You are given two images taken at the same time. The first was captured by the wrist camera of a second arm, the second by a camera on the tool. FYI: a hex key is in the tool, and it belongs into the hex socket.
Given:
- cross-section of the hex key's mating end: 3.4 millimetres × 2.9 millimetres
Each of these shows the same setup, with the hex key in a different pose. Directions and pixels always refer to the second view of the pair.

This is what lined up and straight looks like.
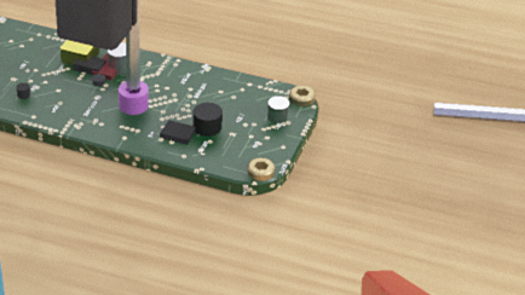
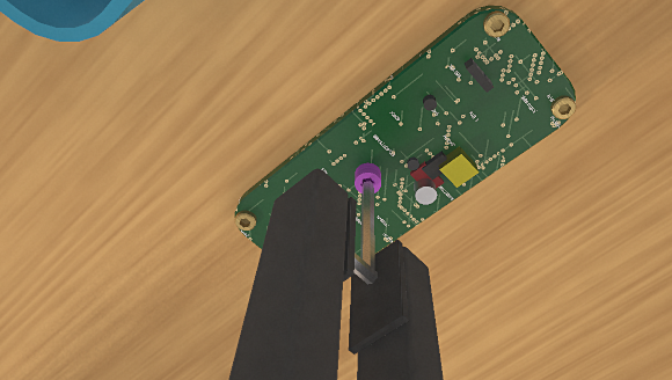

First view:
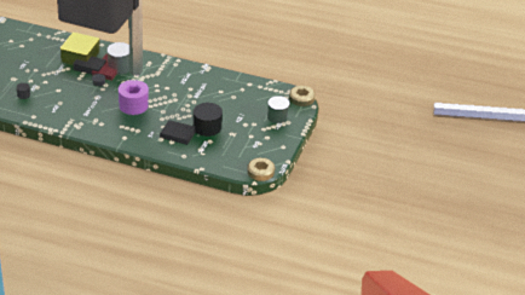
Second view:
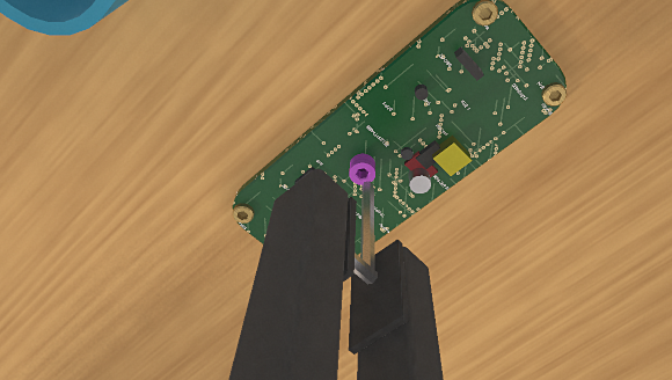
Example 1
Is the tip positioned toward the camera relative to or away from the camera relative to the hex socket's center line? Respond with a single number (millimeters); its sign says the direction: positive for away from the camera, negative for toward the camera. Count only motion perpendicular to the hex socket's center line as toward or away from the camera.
1.4

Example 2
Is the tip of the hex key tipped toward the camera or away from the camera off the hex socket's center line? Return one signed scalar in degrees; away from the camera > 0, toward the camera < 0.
0

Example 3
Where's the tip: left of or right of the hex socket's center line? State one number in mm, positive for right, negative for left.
1.6
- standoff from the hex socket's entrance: 3.5 mm

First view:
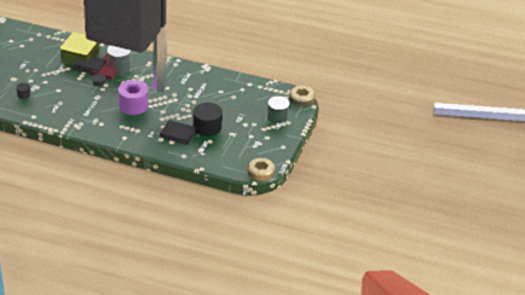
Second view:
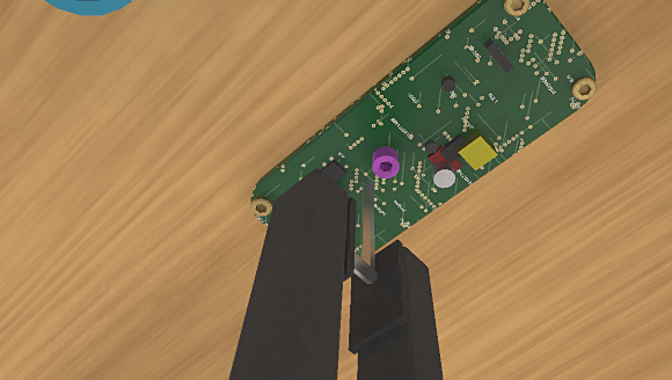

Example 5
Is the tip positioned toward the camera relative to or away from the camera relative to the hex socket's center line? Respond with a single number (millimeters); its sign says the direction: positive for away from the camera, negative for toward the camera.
4.7

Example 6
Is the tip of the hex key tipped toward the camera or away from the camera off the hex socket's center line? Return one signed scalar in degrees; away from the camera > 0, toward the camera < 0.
0

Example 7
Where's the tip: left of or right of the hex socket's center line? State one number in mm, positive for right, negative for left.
-5.1
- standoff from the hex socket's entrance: 1.8 mm

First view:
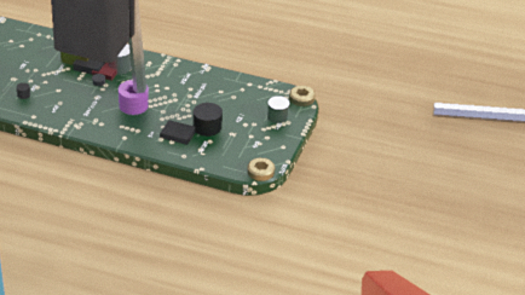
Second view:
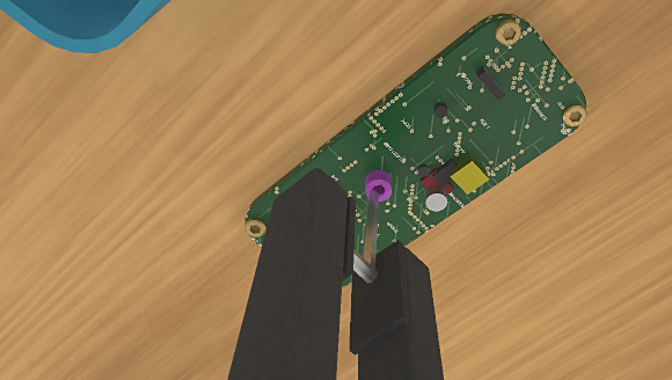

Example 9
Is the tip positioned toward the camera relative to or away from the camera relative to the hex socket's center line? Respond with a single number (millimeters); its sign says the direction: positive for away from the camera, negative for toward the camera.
1.2

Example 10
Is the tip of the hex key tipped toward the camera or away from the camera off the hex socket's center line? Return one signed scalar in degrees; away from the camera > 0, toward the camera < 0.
6

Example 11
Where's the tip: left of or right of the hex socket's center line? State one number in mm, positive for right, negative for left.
-1.5
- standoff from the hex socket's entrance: 0.3 mm

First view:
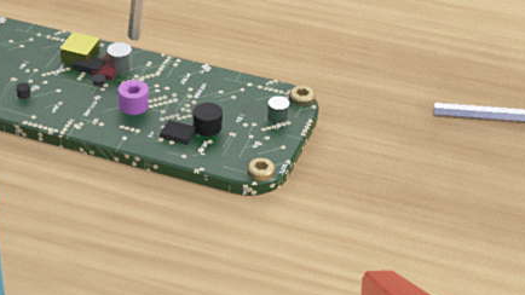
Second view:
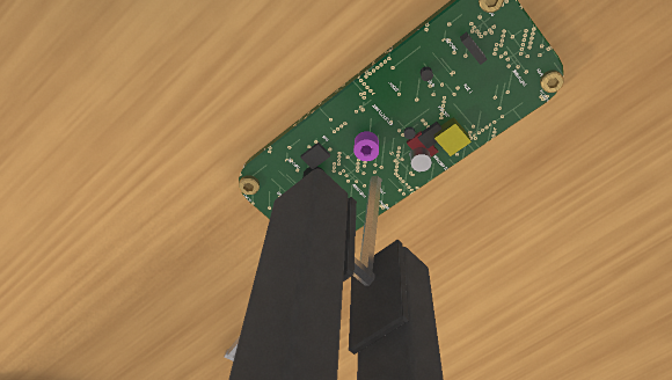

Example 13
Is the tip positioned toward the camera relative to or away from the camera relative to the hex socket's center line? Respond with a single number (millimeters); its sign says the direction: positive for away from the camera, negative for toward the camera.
1.6

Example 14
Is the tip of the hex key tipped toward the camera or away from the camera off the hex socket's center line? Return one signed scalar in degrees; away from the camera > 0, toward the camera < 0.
-4

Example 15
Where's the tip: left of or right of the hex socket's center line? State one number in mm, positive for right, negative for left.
2.6
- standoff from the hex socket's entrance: 13.0 mm
